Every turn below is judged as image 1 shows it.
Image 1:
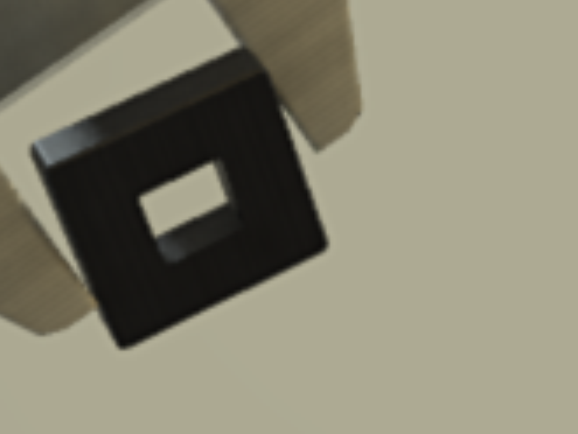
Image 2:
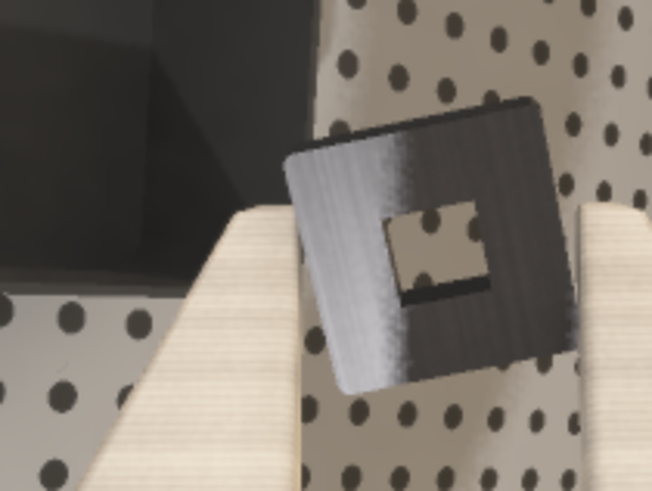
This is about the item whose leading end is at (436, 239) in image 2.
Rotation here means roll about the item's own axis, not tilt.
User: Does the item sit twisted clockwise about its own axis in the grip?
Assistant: yes
